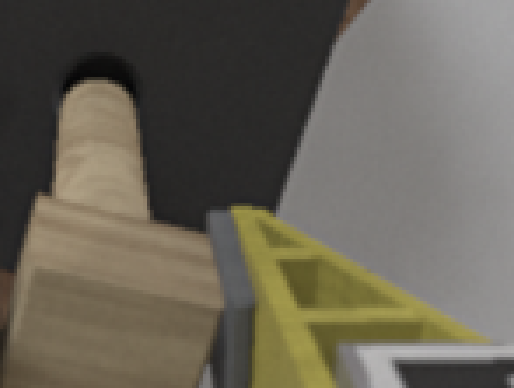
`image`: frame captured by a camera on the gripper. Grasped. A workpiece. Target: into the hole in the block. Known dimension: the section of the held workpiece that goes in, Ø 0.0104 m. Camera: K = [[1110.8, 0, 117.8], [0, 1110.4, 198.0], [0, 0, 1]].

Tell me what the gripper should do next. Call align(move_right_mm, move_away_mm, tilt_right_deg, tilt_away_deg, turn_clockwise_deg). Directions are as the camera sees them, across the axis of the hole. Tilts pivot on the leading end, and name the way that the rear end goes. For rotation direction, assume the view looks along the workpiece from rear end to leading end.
align(0.3, -0.2, 0, 0, 0)
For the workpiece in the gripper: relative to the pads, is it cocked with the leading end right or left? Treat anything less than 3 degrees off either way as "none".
none
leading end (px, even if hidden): (97, 116)
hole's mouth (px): (99, 97)
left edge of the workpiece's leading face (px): (64, 116)
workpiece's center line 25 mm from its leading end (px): (99, 175)
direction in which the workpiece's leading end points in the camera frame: [-0.02, -0.35, 0.94]
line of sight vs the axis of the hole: 15 degrees
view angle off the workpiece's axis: 16 degrees
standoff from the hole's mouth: 9.0 mm
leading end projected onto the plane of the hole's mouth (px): (97, 99)
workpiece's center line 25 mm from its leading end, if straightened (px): (98, 175)
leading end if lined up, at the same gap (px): (99, 114)
